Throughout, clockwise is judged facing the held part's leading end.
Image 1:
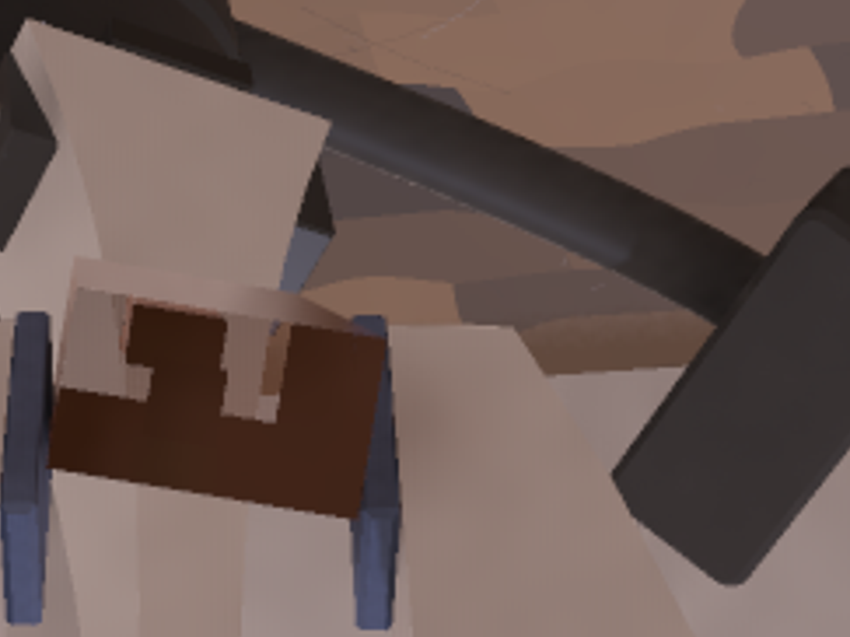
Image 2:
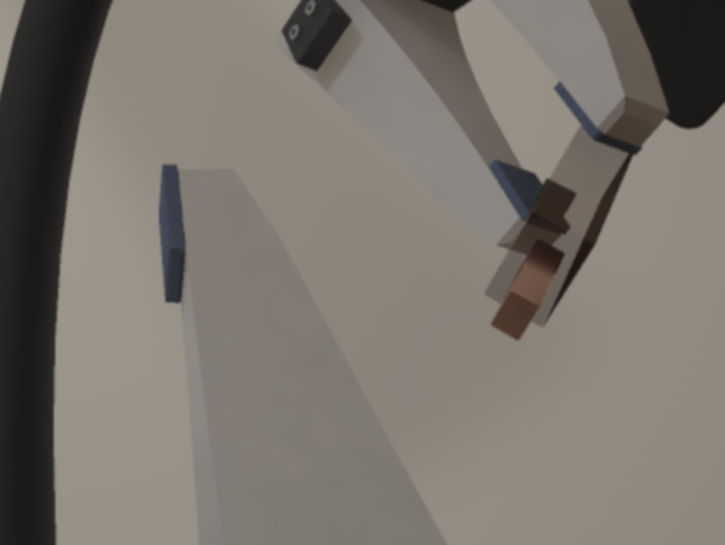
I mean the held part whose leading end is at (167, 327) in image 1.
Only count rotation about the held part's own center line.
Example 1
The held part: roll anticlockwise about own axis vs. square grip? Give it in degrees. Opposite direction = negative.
+9
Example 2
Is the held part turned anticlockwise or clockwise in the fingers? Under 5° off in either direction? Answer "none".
anticlockwise
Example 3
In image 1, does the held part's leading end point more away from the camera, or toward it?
away
